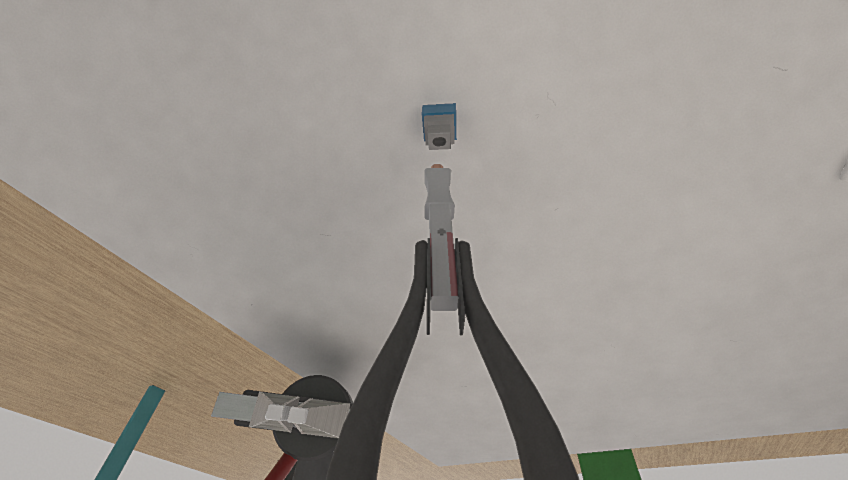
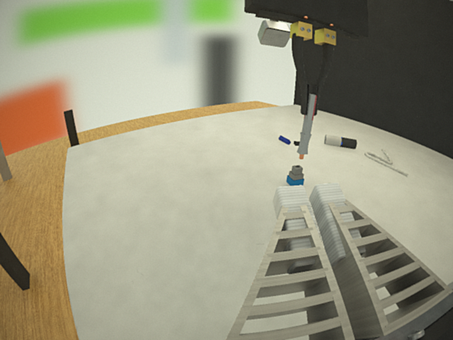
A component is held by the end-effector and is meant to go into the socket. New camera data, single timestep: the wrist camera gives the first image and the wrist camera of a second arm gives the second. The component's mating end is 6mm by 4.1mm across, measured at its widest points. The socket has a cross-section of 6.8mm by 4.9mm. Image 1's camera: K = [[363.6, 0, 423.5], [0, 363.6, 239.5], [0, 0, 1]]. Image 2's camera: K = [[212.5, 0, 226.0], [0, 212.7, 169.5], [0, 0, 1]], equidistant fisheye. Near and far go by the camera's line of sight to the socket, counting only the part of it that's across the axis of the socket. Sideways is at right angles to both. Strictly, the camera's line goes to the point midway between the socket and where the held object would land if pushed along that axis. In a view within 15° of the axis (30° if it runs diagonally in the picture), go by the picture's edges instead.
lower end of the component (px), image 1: (437, 167)
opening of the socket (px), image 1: (439, 141)
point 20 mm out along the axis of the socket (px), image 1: (439, 164)
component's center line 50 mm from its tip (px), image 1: (441, 241)
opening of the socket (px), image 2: (297, 166)
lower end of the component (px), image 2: (301, 158)
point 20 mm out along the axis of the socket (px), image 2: (300, 152)
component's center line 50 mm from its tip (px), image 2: (308, 119)
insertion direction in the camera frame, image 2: [-0.01, 0.89, 0.46]
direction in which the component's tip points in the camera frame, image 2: [-0.05, 0.89, 0.46]
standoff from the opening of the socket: 14.0 mm
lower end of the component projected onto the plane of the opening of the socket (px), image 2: (299, 168)
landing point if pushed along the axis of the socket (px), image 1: (437, 152)
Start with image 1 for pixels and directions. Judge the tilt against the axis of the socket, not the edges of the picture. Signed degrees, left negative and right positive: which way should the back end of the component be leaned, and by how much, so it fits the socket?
-2°
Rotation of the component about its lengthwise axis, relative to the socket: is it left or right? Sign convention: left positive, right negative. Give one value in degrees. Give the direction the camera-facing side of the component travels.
-5
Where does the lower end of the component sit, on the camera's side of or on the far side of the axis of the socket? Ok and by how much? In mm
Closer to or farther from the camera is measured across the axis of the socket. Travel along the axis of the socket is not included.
far side, 5.8 mm
